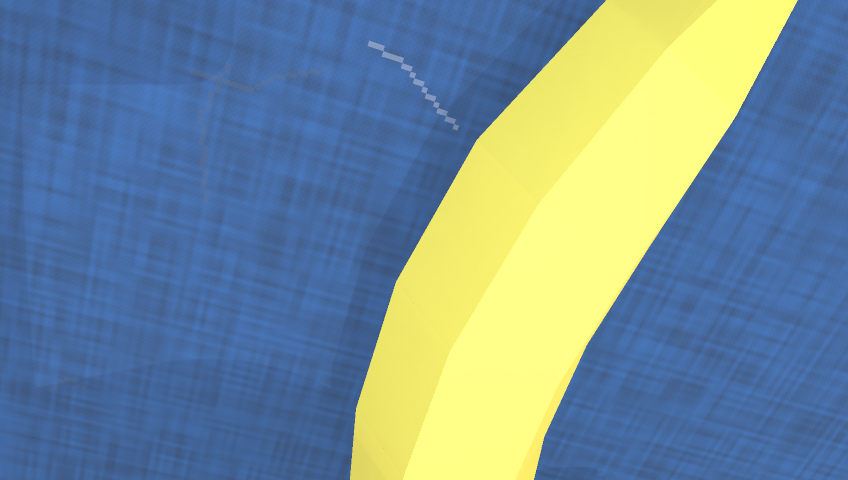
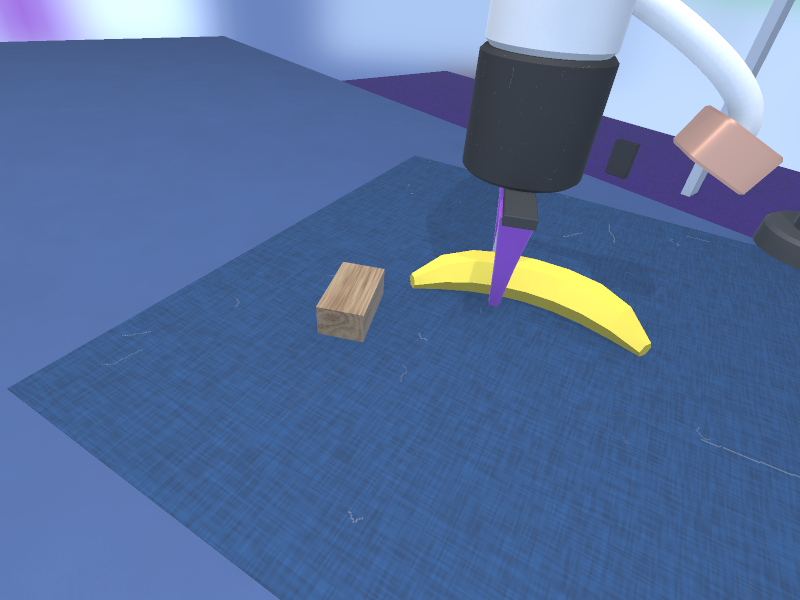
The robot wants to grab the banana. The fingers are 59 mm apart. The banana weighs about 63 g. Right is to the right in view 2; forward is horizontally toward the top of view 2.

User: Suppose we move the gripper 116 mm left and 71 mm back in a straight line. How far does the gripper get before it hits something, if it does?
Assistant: About 30 mm
